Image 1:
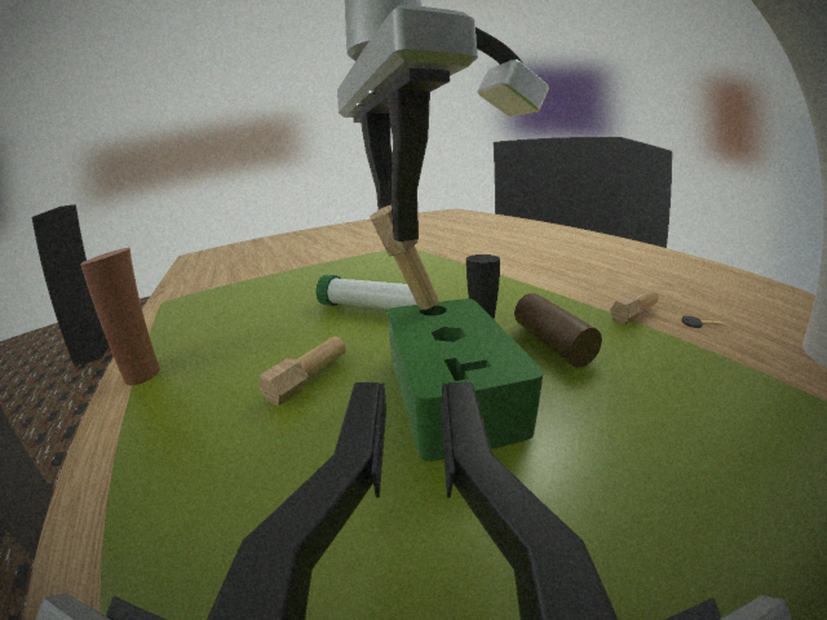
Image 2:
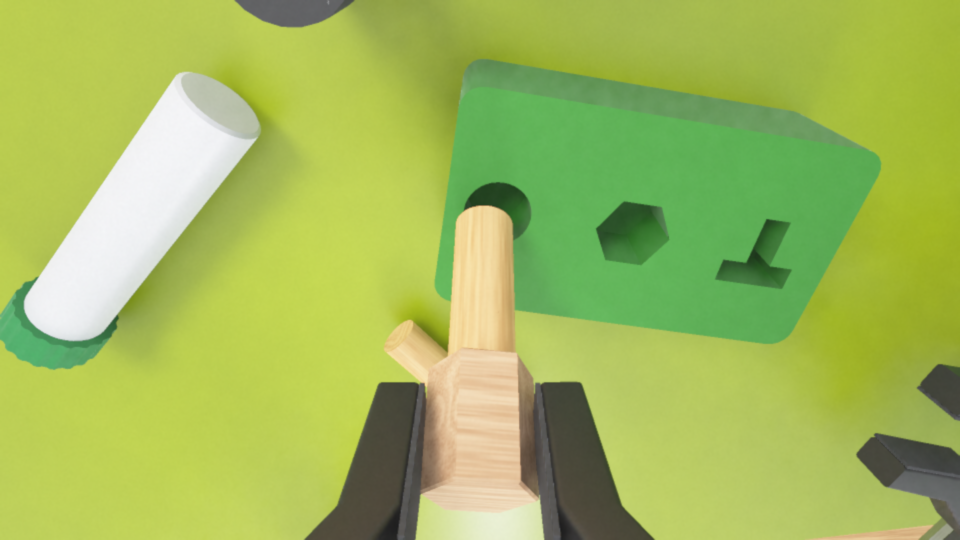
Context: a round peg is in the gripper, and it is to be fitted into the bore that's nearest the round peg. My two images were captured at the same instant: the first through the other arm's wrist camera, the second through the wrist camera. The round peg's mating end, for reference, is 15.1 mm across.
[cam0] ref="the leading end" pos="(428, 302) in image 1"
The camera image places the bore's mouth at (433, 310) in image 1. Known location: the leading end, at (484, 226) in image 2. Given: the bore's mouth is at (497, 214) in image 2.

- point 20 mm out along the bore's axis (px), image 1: (431, 282)
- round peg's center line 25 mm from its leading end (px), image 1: (413, 271)
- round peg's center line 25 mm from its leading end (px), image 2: (482, 303)
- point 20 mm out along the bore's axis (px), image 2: (499, 248)
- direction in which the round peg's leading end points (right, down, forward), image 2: [0.02, -0.78, 0.62]
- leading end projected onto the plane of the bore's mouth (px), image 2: (484, 219)
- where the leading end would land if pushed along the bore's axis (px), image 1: (429, 309)
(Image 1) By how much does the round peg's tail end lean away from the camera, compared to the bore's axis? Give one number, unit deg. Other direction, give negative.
-7
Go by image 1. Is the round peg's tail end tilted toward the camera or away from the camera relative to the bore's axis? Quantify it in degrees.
7° toward
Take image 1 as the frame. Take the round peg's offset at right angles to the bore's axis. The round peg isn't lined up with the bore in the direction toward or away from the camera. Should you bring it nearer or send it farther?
Nearer
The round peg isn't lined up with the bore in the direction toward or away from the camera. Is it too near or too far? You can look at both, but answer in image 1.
Too far
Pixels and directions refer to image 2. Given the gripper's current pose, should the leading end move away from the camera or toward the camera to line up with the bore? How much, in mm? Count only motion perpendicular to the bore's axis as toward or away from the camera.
1 mm toward
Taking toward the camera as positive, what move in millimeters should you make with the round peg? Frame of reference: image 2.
1 mm
